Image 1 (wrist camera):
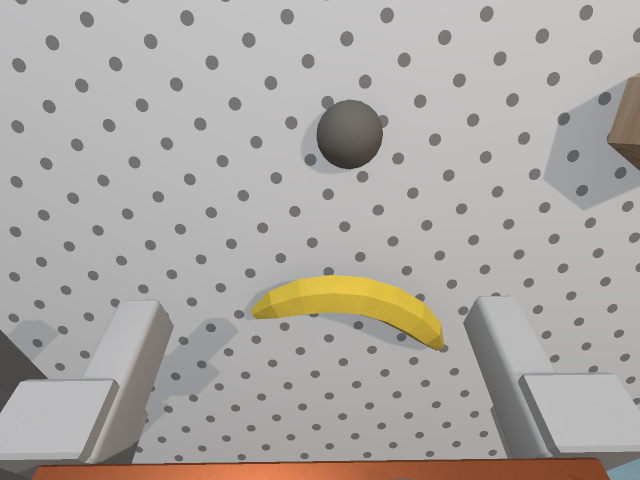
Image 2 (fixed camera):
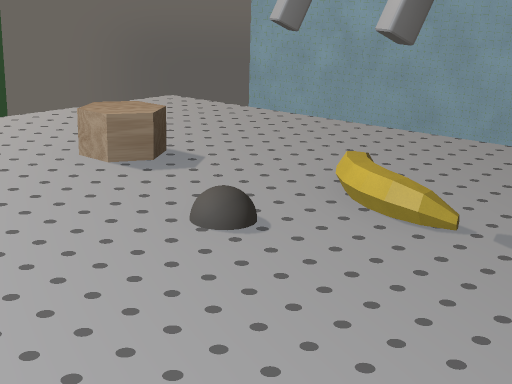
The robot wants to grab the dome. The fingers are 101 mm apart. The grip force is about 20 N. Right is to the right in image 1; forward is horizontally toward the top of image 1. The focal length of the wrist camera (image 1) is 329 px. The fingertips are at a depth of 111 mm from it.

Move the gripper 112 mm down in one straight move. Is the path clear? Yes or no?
No
